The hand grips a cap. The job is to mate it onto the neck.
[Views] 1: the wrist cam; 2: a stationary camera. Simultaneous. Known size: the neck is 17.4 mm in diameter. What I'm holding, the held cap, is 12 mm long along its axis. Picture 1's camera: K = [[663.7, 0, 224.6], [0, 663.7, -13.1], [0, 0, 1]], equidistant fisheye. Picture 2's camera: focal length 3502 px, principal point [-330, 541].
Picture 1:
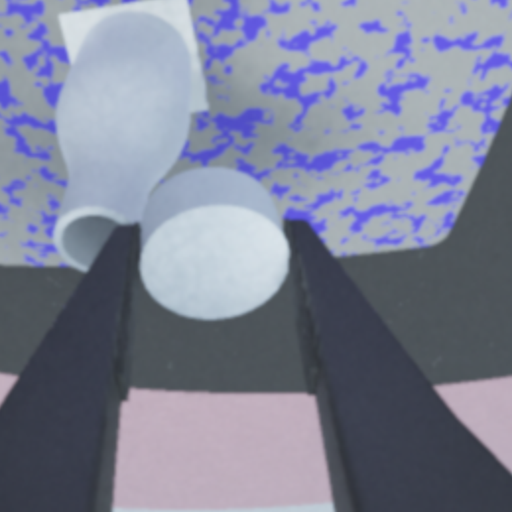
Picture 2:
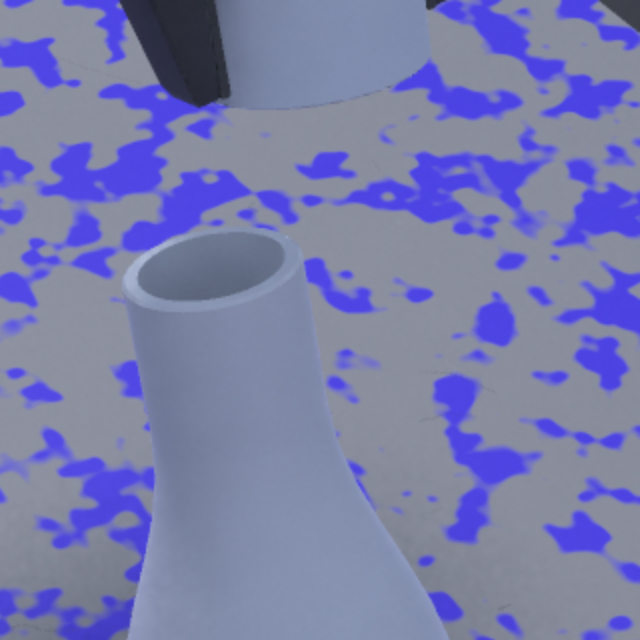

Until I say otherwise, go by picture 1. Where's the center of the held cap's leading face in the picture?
[209, 223]

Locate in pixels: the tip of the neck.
[97, 243]

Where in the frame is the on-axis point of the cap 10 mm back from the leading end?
[214, 259]

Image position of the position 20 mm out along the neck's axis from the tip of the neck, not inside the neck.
[83, 315]

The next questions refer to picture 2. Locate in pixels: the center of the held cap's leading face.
[312, 69]

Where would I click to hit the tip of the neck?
[211, 266]

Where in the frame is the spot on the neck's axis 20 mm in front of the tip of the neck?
[176, 75]

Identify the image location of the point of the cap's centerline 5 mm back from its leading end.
[306, 21]

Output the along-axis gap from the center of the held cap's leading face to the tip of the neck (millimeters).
9

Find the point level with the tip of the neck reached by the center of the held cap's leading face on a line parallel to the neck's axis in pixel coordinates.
[325, 152]

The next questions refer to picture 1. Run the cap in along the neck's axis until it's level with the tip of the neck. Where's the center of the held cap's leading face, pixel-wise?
[208, 193]

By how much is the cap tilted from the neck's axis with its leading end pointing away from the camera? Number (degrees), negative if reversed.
3

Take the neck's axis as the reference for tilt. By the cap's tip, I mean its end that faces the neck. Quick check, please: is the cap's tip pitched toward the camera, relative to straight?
No

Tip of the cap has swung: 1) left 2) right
1

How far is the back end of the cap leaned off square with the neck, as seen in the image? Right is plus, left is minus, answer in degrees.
3°

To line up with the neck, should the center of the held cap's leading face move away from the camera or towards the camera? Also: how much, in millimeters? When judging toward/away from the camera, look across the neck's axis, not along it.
15 mm away

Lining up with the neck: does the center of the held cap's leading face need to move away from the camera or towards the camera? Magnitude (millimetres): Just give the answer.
15 mm away

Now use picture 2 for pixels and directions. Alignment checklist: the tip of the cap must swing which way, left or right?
right

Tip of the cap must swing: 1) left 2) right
2

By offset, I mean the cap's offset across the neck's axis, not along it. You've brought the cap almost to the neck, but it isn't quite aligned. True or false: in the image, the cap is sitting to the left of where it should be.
False
